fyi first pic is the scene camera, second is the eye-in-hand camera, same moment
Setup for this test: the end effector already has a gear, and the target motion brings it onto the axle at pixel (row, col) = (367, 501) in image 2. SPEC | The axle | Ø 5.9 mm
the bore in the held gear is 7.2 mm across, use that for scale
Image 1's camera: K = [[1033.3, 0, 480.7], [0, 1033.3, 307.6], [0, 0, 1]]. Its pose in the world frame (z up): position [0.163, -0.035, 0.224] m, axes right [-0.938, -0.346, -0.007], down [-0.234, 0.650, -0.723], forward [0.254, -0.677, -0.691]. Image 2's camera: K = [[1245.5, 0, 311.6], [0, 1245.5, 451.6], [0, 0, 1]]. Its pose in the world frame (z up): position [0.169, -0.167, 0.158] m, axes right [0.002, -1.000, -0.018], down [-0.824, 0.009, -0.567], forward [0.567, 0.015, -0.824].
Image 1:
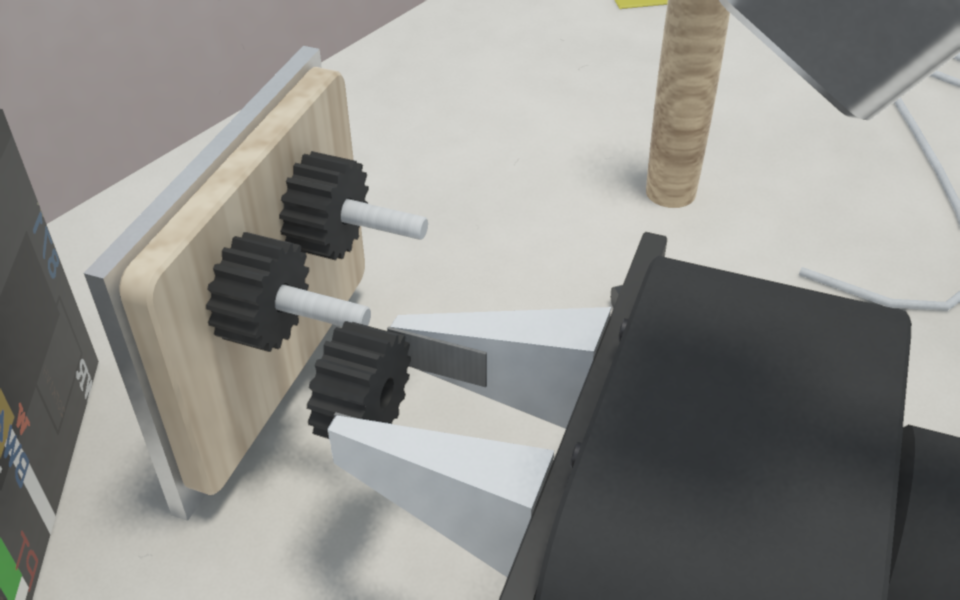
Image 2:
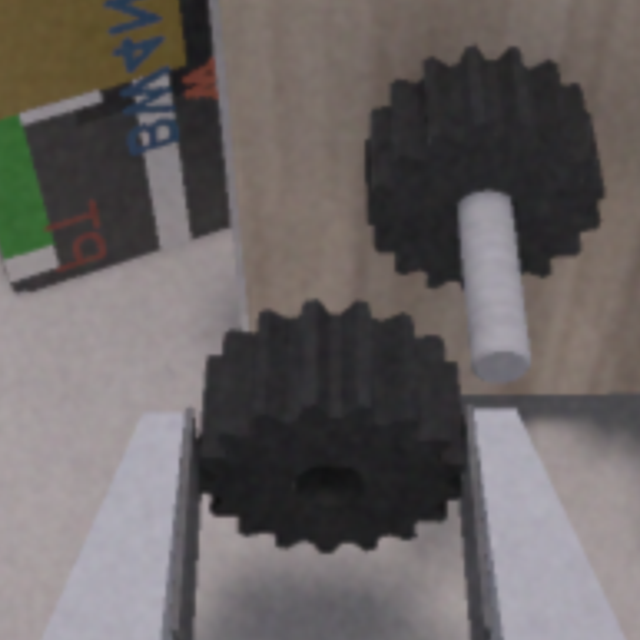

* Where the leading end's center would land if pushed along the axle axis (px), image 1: [334, 378]
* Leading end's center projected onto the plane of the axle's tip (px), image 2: [331, 382]
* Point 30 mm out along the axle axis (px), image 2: [530, 637]
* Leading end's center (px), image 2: [331, 384]
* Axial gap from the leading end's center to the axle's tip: 0.3 mm
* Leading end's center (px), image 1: [335, 378]
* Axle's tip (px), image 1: [366, 319]
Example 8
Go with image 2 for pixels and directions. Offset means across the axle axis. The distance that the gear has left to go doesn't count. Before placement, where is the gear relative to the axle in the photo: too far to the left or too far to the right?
It's too far to the left.
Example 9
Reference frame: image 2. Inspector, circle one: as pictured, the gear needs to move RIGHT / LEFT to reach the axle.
Right
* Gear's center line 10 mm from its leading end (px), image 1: [376, 390]
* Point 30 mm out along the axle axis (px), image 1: [489, 351]
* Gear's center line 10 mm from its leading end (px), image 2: [330, 465]
